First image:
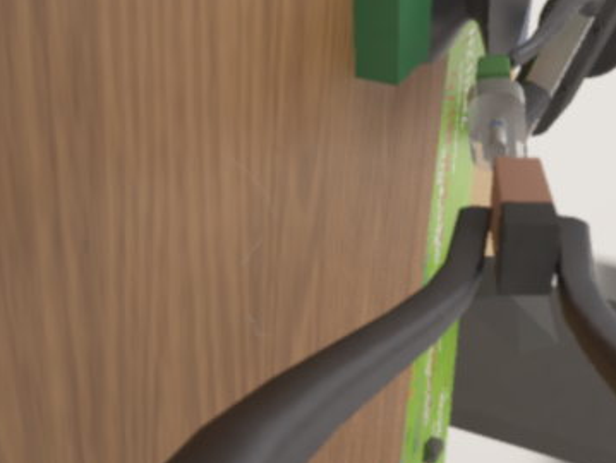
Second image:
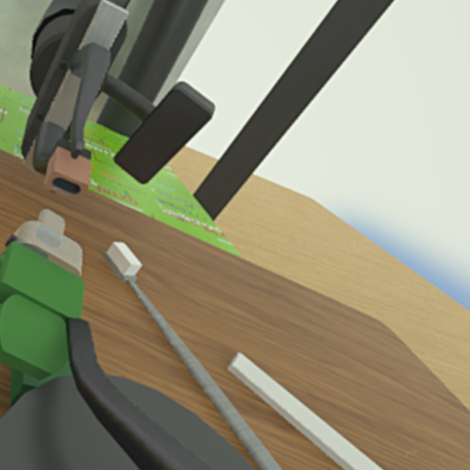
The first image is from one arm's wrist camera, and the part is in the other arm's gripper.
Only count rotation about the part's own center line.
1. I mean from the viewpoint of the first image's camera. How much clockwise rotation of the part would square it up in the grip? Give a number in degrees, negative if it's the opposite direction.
28
